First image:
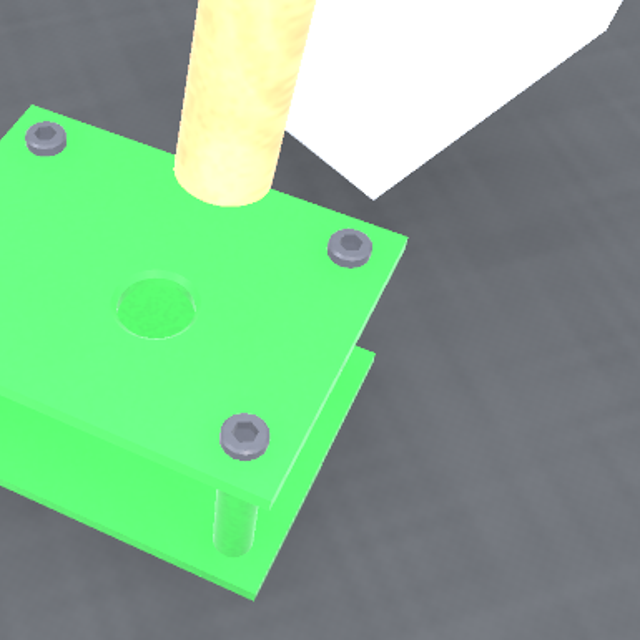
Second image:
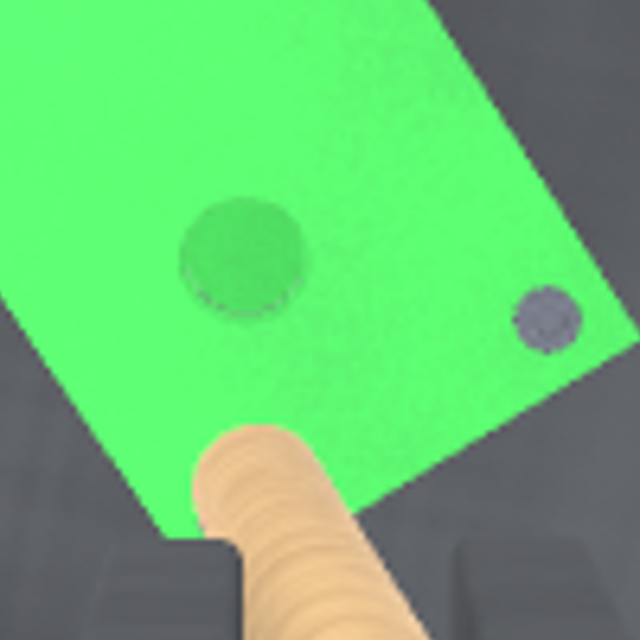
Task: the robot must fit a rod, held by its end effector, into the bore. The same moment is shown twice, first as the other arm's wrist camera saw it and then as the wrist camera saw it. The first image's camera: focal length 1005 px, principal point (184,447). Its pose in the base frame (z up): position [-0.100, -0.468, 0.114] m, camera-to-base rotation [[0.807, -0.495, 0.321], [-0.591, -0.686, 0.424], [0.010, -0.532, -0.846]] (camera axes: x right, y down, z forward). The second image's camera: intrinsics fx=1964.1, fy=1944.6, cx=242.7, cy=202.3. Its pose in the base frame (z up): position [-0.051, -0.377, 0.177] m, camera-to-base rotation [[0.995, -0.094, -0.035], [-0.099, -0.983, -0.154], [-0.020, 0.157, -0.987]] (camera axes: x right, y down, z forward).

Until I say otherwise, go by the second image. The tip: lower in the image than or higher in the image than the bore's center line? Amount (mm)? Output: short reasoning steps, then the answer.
Tip at (256,485), bore at (244,261)
Gap along the axis ≈ 26.6 mm
Pushed straight in, it lands at (261,386)
Its miss has a component of 124.8 px down in the image
Scale that way ≈ 12.2 px/mm
Offset = 124.8 / 12.2 = 10.2 mm
Final answer: 10.2 mm lower

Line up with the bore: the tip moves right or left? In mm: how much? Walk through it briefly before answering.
Tip at (256,485), bore at (244,261)
Gap along the axis ≈ 26.6 mm
Pushed straight in, it lands at (261,386)
Its miss has a component of 16.5 px right
Scale that way ≈ 12.6 px/mm
Offset = 16.5 / 12.6 = 1.3 mm
Final answer: 1.3 mm left

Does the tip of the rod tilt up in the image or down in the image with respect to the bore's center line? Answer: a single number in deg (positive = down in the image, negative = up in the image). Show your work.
Tip at (256,485)
20 mm back along its center line: (304,584)
If it were straight, that would be at (251,591)
The difference has a component of 5.6 px up in the image
At about 16.81 px/mm, that's 5.6 / 16.81 = 0.3 mm
Its tail end leans asin(0.3 / 20) = 1° that way, so its tip points down in the image
Final answer: +1
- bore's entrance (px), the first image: (155,303)
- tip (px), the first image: (222,177)
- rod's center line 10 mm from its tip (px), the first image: (242,76)
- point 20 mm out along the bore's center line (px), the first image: (153,170)
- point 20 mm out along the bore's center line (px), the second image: (239,315)
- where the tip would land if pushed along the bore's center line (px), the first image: (212,360)

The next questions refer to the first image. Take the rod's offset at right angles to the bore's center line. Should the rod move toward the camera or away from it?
away
